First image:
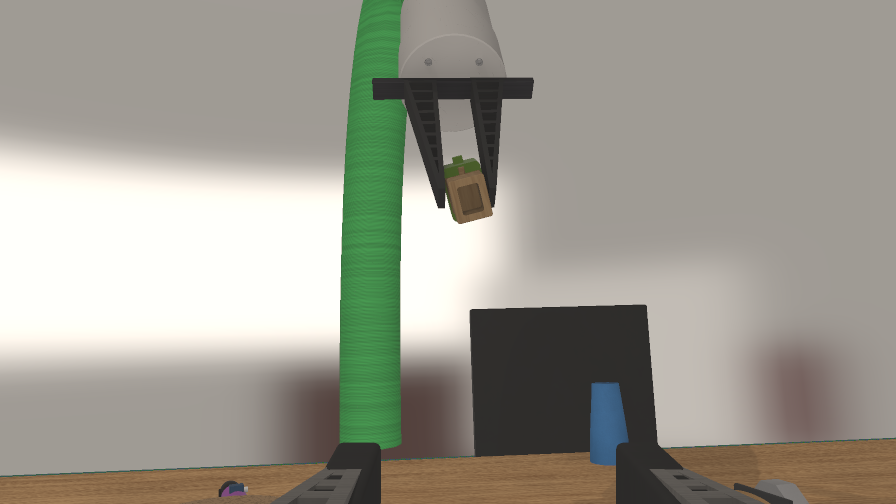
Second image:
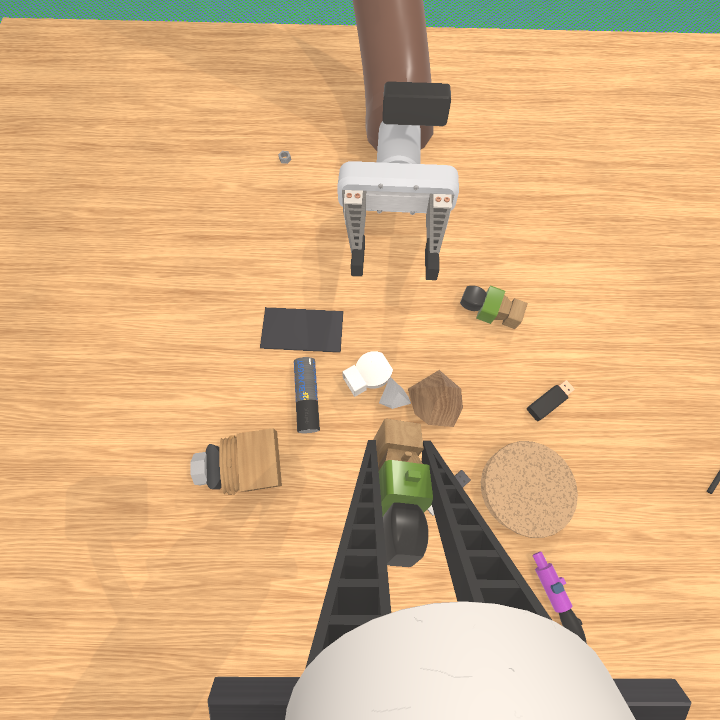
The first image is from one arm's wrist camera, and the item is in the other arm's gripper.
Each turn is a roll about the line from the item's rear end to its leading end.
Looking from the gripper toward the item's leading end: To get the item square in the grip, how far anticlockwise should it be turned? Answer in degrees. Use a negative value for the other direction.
14
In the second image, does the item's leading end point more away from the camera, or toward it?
away
